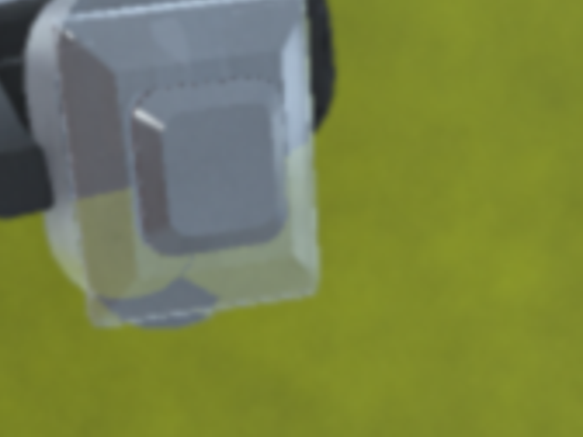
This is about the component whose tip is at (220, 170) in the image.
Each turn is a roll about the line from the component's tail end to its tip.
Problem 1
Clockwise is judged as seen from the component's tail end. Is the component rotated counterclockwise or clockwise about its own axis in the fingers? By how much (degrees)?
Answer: Counterclockwise, 5°
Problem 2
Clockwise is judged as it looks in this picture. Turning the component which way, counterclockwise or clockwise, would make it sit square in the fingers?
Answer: Counterclockwise
